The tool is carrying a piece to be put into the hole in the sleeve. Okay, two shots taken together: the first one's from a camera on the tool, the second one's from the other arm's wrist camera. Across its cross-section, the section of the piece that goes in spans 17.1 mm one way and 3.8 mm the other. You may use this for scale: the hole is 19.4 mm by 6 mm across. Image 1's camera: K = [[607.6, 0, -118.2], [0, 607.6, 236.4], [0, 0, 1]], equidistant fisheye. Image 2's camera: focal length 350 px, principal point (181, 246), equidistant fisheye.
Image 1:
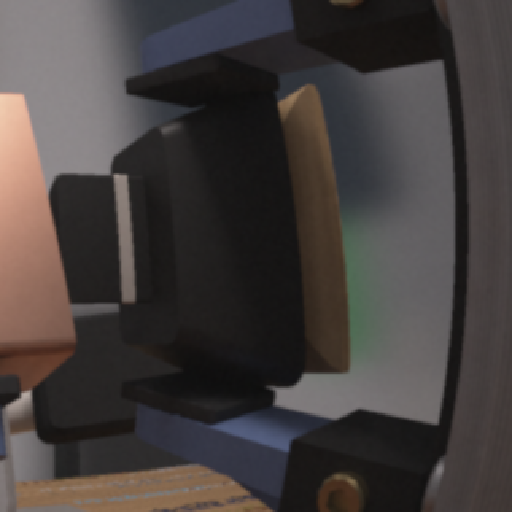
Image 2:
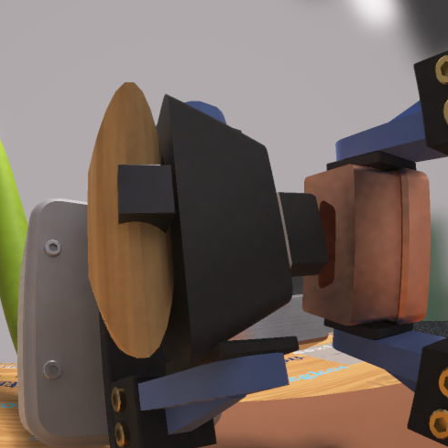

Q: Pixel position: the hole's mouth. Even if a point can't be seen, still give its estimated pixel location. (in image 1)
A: (26, 244)

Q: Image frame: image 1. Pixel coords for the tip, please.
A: (55, 239)

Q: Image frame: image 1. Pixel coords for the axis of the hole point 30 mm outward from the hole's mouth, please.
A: (229, 237)

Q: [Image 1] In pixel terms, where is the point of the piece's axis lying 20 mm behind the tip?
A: (185, 241)

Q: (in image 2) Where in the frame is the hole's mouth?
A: (327, 244)

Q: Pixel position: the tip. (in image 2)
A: (317, 230)

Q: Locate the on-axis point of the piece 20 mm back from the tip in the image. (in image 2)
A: (222, 231)

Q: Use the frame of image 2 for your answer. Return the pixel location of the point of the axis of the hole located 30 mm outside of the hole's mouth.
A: (192, 242)

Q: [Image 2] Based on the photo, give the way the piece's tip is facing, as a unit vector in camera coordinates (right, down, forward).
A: [0.98, -0.03, 0.21]

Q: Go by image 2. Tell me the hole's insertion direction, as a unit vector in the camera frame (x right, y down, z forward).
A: [0.98, 0.01, 0.21]

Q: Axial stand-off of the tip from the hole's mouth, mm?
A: 5.8 mm

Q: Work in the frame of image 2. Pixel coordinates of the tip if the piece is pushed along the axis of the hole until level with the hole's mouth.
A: (340, 231)

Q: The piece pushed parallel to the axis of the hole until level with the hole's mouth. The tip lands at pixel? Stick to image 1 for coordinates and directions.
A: (13, 240)

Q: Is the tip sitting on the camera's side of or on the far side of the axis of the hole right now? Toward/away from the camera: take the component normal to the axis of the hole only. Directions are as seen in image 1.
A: Far side

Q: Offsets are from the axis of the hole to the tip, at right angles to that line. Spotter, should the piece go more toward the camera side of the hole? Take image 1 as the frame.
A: Yes

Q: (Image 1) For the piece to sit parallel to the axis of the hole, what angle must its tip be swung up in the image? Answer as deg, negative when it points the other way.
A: -2

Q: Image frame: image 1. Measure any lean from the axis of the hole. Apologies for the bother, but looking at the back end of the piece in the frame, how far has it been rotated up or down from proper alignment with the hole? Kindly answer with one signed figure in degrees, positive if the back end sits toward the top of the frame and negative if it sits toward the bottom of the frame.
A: -2°

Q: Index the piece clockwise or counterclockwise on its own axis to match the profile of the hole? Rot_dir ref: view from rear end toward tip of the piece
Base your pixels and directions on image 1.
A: Clockwise

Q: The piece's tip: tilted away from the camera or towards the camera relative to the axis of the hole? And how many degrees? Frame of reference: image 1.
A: Away, 1°

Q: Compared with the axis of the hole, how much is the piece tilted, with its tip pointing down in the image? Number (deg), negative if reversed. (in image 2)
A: -3
